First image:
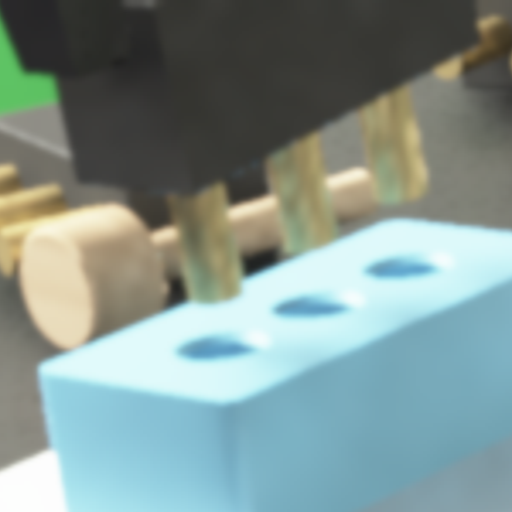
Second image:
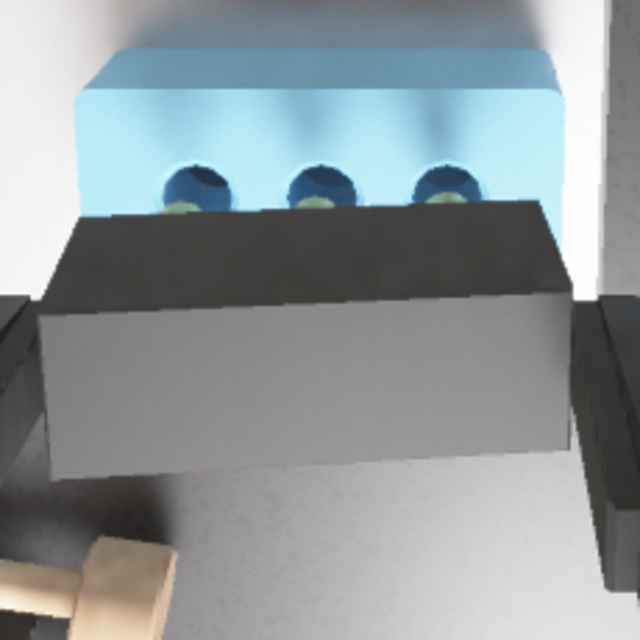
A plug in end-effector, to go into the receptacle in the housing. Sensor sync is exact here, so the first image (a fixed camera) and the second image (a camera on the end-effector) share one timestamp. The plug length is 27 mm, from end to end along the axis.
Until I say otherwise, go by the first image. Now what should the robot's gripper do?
Tilt the plug's tail end 4° to the right and 4° further from the camera, pivoting on its leading end. Then push it straight in.
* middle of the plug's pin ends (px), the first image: (312, 244)
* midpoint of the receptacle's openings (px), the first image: (317, 305)
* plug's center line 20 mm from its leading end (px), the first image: (265, 14)
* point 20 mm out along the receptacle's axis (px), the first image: (287, 72)
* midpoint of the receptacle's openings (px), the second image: (321, 200)
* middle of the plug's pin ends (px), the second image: (315, 221)
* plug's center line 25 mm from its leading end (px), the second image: (313, 366)
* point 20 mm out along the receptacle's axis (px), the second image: (297, 300)
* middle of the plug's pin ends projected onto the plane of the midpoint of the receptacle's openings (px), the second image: (321, 197)
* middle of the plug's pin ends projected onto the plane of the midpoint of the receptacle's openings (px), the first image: (320, 305)
